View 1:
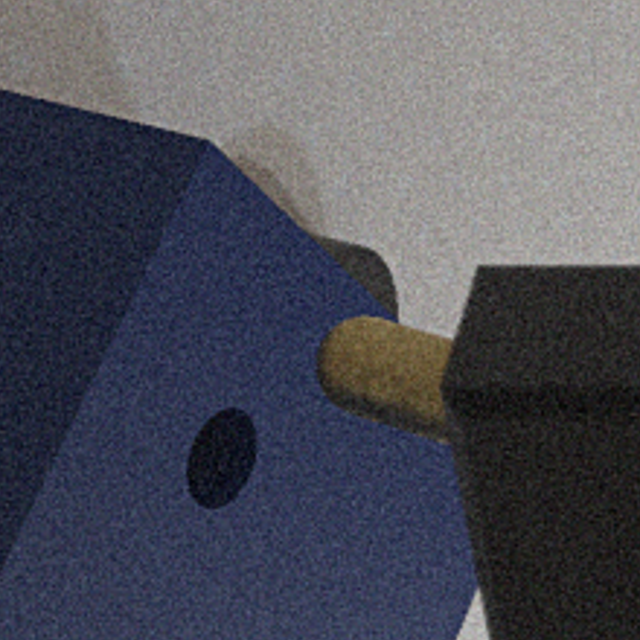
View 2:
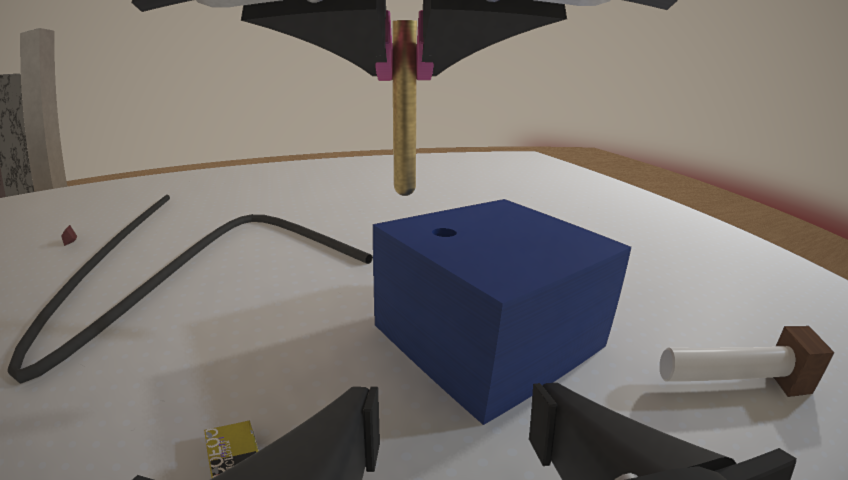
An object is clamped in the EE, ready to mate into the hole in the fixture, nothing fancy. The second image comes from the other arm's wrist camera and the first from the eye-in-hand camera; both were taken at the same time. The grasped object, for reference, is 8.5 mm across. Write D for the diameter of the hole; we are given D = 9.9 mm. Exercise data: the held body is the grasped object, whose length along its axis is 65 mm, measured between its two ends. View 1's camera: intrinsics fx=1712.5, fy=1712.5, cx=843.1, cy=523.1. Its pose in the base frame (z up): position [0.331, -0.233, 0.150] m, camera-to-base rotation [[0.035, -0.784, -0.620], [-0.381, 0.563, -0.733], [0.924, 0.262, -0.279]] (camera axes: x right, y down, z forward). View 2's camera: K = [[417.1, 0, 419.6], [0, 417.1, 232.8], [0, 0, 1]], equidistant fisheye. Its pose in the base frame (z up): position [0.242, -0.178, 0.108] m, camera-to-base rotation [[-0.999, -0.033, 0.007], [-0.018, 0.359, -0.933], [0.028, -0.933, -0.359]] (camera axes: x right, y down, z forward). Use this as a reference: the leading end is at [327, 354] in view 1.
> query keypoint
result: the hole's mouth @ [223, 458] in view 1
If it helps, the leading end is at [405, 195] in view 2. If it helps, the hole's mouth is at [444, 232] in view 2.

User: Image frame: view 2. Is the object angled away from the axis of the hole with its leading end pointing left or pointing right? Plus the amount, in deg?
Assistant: 1 deg right

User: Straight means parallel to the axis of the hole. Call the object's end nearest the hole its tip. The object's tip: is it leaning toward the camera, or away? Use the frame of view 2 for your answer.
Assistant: away

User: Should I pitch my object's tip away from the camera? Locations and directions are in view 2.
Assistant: No.
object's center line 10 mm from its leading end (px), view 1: [423, 383]
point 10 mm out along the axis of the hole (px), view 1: [312, 485]
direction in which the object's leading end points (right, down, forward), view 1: [-0.90, -0.28, 0.33]
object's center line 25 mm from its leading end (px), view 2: [404, 131]
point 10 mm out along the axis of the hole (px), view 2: [445, 208]
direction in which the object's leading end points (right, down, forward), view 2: [-0.01, 0.91, 0.41]
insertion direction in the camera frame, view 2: [-0.03, 0.93, 0.36]
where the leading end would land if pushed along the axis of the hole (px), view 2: [404, 231]
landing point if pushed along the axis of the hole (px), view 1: [186, 315]
